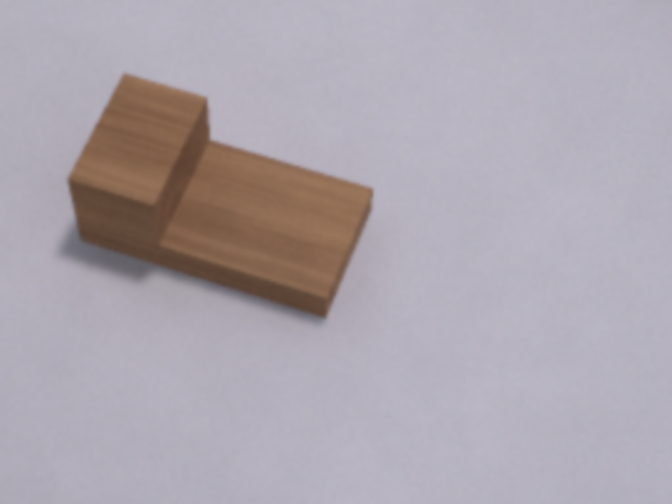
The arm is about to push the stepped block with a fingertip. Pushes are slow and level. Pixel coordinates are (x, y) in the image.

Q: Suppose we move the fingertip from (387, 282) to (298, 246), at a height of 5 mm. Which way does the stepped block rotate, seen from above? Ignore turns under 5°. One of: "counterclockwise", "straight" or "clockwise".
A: straight
